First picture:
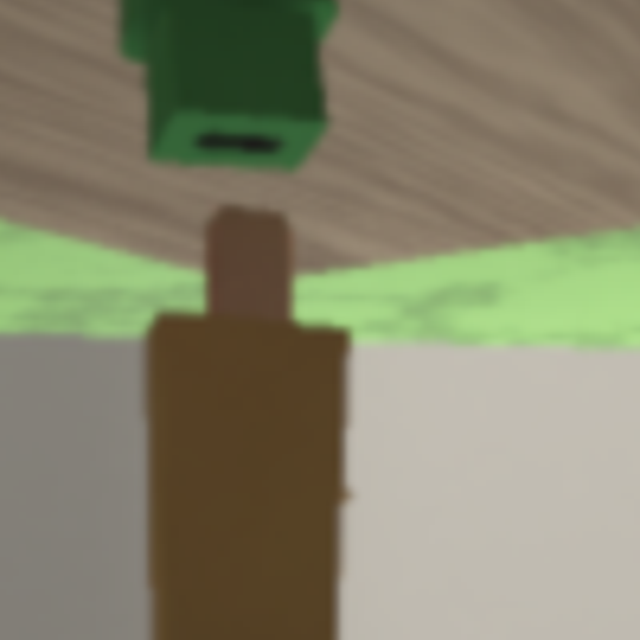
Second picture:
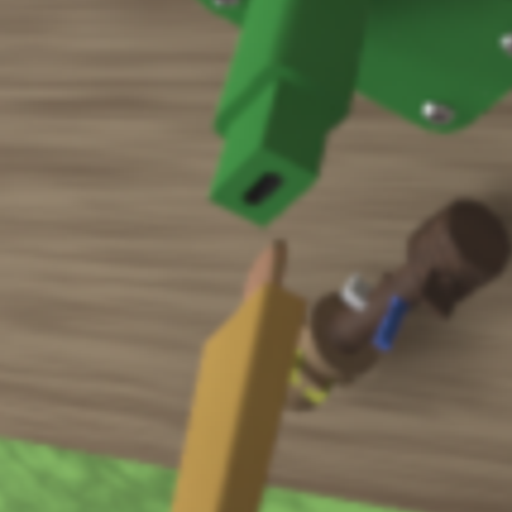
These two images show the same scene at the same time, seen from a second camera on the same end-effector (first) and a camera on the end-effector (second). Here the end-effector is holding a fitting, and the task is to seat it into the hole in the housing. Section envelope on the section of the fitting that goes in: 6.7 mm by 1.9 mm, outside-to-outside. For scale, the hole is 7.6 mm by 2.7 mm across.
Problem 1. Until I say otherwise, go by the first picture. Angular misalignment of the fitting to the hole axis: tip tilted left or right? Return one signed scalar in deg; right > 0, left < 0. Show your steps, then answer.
Tip at [250, 212]
30 mm back along its center line: [244, 636]
If it were straight, that would be at [288, 633]
The difference has a component of 43.6 px left
At about 15.72 px/mm, that's 43.6 / 15.72 = 2.8 mm
Its back end leans asin(2.8 / 30) = 5° that way, so its tip points right
So: 5

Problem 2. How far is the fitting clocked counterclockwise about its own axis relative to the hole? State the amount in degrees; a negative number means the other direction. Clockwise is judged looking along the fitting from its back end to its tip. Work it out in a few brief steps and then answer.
Across its tip, its midline runs from [216, 208] to [283, 216]
Matched to the hole, that would run from [216, 207] to [283, 216]
So it's rolled about 2° counterclockwise
So: 2

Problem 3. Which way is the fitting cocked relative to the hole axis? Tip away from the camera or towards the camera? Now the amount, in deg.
Away, 1°
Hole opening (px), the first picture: [239, 142]
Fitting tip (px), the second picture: [271, 252]
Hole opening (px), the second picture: [262, 189]
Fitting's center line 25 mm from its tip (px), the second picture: [224, 466]
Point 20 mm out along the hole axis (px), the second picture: [221, 347]
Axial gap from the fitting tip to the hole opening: 7.5 mm
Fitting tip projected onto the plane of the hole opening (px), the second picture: [284, 196]
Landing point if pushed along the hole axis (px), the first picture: [242, 125]
